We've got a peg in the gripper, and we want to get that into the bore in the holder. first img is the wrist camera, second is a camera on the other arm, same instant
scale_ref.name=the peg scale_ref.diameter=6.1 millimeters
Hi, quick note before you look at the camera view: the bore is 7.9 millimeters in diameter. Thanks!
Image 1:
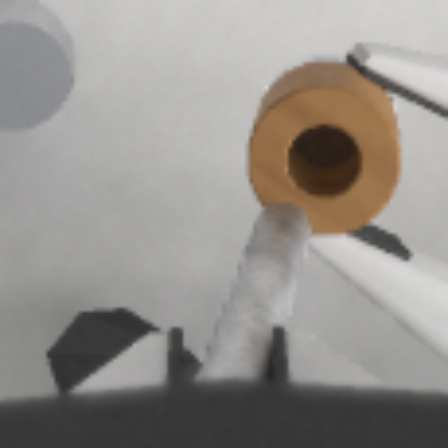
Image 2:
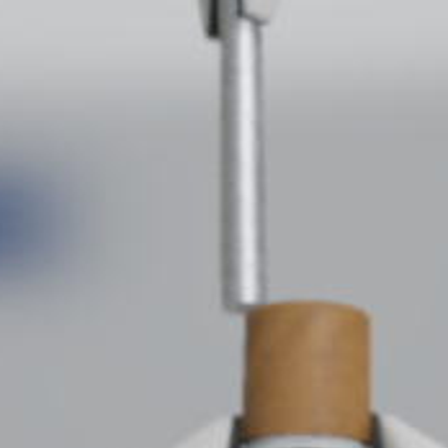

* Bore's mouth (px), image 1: (323,161)
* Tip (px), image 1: (282,229)
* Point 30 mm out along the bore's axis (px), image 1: (317,227)
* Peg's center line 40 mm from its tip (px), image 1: (244,348)
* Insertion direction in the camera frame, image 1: [0.10, -0.17, 0.98]
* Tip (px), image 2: (243,308)
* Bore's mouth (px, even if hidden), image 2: (307,316)
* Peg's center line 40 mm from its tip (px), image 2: (240,42)
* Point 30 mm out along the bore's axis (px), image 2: (311,109)
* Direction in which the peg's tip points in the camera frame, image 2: [0.03, 0.94, -0.34]
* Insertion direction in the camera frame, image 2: [-0.02, 0.95, -0.31]
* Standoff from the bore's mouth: 0.8 mm
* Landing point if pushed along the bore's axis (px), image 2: (243,314)
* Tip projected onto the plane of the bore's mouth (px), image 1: (282,227)
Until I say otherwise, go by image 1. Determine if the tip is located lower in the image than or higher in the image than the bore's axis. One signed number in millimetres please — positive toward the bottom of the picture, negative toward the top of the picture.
7.3
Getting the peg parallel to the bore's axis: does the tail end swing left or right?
Right
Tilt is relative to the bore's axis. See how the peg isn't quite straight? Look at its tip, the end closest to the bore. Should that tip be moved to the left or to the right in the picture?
Left
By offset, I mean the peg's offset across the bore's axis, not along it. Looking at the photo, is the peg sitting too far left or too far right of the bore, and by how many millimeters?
Too far left, 4.3 mm
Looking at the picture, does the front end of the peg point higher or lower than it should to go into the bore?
higher
